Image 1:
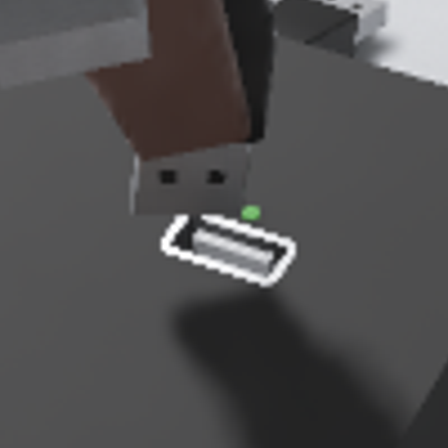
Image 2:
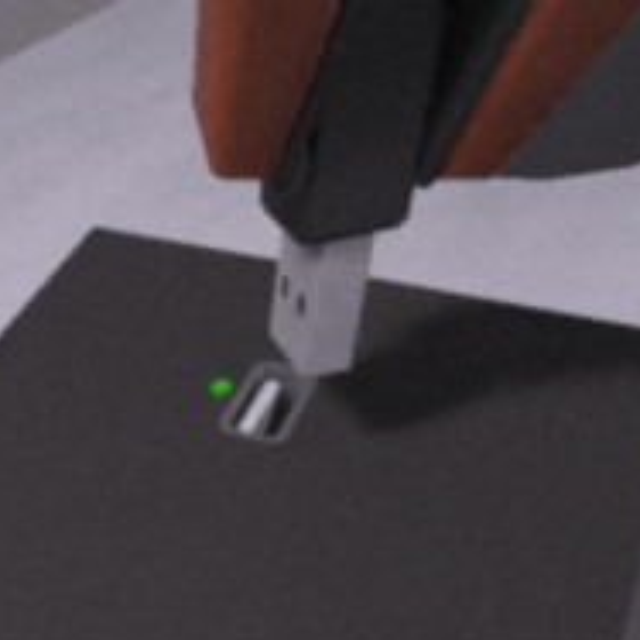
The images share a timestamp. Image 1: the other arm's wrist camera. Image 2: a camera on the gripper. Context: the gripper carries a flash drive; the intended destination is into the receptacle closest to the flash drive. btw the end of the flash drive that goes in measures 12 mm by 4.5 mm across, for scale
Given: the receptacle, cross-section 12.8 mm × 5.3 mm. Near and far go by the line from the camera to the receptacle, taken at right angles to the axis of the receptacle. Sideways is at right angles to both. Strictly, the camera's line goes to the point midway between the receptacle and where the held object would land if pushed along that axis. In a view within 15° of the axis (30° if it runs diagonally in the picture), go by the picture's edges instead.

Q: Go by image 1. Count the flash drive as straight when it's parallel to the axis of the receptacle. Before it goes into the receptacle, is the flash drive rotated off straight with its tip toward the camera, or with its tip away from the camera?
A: It's rotated with its tip toward the camera.

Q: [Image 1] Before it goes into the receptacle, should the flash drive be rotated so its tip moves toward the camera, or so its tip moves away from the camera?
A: It should be rotated so its tip moves away from the camera.

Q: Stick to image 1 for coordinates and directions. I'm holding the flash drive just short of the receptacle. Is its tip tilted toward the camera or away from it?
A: Toward the camera.

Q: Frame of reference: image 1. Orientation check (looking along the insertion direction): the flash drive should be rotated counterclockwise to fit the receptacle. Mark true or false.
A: False

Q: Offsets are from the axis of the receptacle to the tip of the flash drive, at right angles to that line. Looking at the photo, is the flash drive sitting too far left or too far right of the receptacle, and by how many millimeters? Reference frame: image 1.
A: Too far left, 4 mm

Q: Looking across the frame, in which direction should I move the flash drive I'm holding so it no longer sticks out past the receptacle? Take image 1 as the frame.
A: To the right.

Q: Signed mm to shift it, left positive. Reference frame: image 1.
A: -4 mm

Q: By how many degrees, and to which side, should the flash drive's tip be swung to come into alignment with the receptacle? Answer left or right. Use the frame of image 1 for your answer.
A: 10.2 degrees, right
